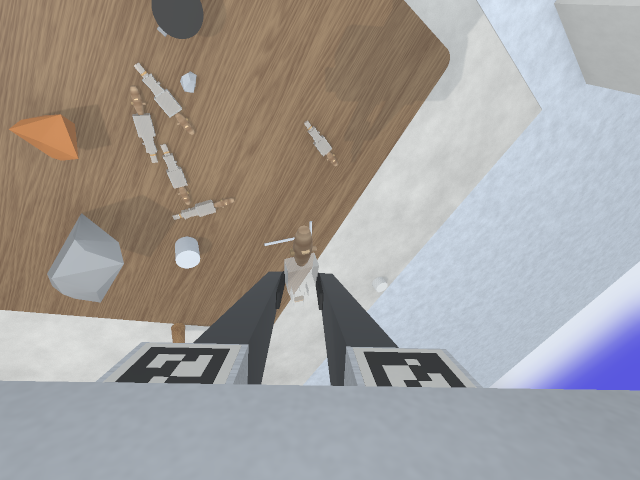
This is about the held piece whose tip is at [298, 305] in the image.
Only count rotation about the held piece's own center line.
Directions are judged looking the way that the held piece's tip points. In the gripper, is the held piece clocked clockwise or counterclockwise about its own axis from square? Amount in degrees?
counterclockwise, 17 degrees
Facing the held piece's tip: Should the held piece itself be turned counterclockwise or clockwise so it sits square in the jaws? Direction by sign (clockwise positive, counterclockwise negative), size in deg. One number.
-17
